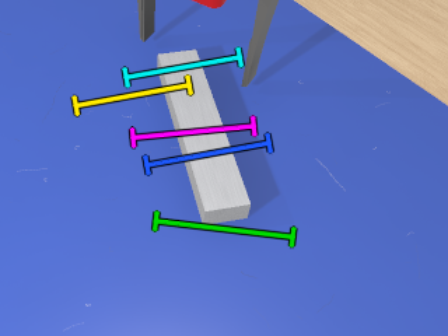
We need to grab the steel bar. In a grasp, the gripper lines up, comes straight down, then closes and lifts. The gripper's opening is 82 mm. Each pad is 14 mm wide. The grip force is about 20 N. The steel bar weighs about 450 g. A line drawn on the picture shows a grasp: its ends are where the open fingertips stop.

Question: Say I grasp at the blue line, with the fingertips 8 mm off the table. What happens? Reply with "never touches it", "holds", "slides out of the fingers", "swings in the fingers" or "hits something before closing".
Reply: holds
